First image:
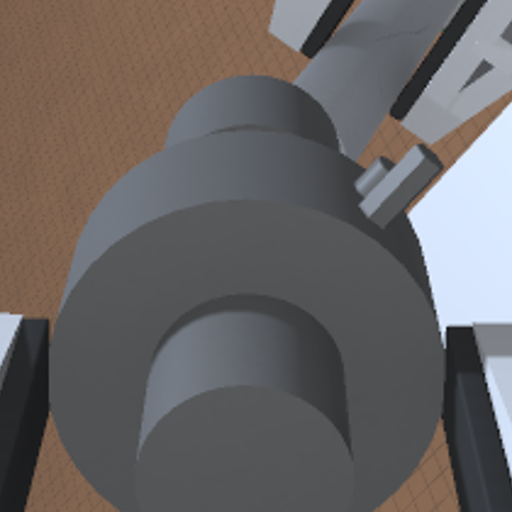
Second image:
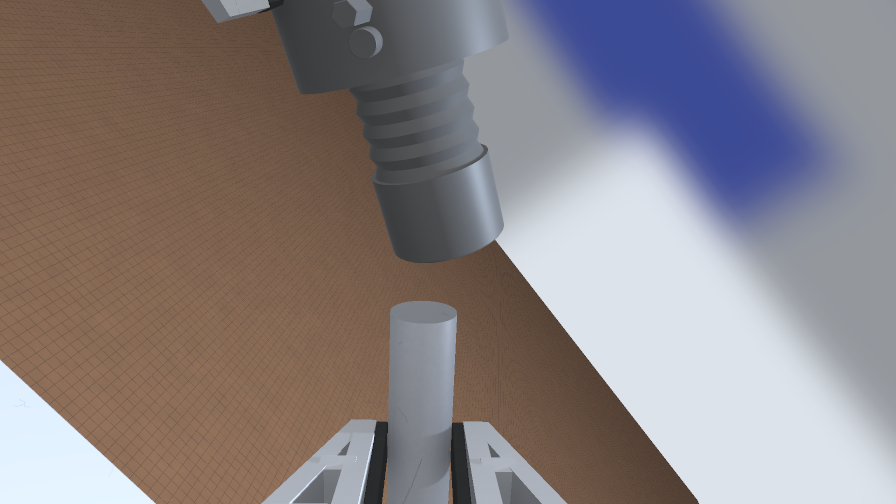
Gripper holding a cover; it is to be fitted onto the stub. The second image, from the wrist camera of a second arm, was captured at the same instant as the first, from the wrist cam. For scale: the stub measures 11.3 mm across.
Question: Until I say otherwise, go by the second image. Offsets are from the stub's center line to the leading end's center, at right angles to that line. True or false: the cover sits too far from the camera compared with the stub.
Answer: False

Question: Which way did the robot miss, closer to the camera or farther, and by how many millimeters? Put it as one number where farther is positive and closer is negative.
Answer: -5.5 mm

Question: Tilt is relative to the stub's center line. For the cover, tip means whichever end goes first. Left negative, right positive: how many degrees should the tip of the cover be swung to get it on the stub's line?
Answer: -16.0°

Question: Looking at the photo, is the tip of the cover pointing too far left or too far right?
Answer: It's pointing too far right.

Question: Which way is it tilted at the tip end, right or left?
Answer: right

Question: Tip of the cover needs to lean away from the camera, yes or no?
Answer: No

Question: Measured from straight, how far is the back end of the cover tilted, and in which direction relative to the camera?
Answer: 10.7°, toward the camera

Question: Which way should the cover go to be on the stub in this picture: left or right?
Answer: left

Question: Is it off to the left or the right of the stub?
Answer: right
